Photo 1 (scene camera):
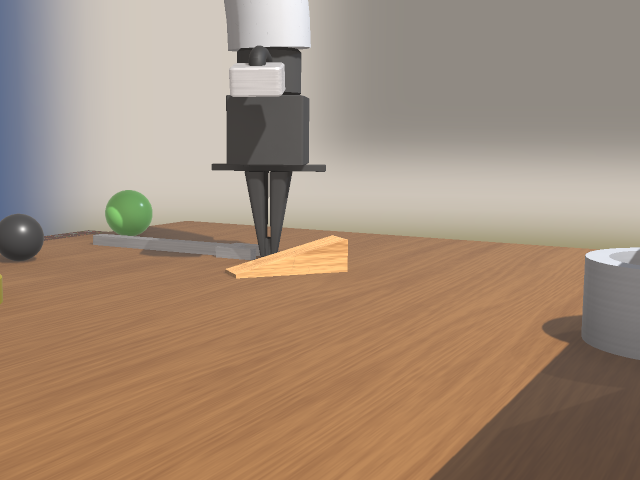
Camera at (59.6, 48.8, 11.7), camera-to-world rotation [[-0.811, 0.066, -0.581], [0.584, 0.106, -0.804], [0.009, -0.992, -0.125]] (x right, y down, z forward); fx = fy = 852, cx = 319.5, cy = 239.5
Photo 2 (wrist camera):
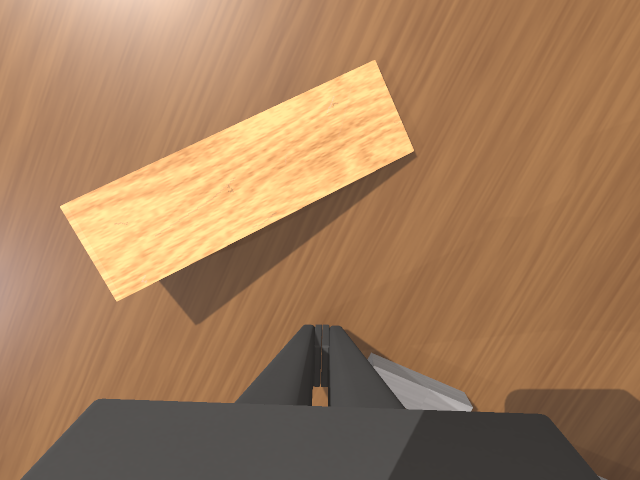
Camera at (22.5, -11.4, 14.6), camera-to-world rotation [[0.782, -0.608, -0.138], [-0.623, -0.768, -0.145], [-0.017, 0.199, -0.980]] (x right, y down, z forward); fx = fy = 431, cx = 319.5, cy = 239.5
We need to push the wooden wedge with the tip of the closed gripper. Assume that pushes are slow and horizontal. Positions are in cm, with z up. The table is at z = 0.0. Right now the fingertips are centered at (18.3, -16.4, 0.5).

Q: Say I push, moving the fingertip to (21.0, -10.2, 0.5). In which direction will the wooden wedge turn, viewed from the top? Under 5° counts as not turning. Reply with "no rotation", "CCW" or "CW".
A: CCW

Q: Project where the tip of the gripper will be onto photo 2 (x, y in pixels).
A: (267, 151)

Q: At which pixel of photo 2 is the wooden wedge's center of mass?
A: (216, 193)
